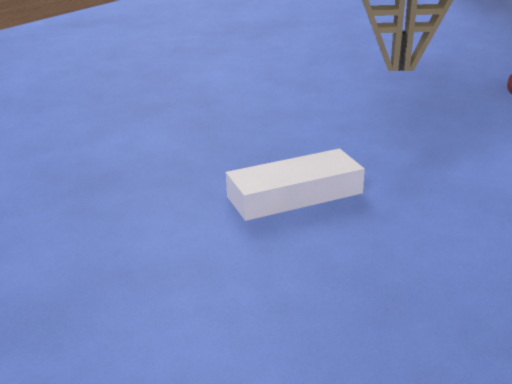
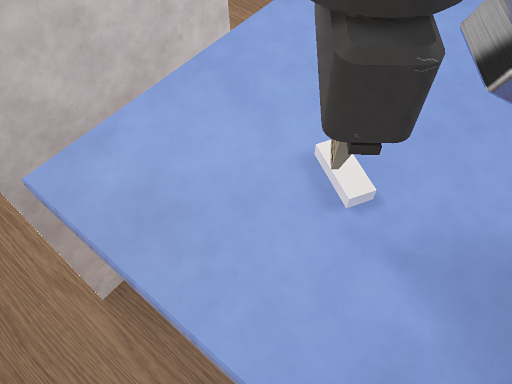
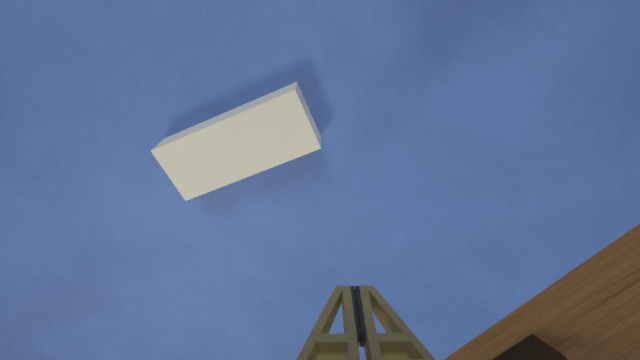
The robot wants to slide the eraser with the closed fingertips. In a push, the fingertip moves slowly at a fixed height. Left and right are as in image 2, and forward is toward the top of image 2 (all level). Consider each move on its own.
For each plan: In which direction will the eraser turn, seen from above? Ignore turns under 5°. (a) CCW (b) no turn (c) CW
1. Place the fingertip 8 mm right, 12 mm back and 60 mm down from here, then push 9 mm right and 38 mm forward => a
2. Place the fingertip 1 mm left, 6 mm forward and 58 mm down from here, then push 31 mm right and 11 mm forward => a
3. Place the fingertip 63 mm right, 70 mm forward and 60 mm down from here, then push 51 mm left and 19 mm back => a
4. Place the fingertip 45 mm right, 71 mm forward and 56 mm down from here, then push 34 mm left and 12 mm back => a
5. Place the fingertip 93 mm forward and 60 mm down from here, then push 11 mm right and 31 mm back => b
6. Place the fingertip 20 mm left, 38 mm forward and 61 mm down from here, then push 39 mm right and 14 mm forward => c
